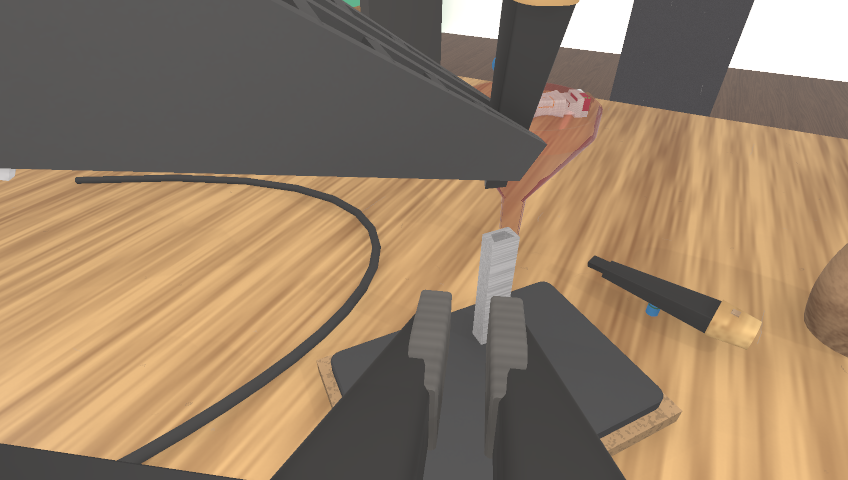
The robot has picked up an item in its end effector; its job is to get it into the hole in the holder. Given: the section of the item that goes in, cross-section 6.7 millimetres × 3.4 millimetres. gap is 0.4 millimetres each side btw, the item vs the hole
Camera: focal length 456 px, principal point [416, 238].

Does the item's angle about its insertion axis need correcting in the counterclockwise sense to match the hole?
Yes.
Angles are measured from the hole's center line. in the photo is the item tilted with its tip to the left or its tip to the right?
left
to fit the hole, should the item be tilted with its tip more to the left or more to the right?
right
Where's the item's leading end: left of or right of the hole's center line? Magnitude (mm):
4.2 mm left
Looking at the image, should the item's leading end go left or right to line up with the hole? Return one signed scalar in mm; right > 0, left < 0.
+4.2
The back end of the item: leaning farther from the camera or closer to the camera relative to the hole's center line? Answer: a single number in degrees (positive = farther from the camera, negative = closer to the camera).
-9
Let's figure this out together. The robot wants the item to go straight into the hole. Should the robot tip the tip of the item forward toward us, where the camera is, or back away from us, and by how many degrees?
Forward toward us, 9 degrees.
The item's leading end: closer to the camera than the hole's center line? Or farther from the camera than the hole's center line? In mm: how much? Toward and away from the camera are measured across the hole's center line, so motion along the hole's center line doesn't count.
2.6 mm closer
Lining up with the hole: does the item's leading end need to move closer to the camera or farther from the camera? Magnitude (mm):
2.6 mm farther
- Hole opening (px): [501, 235]
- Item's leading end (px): [493, 184]
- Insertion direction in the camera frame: [0.00, 0.81, 0.59]
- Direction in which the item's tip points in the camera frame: [-0.07, 0.69, 0.72]
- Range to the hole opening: 15.0 cm
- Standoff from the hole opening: 19.9 mm
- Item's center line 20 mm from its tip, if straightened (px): [500, 119]
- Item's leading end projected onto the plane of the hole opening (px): [487, 239]
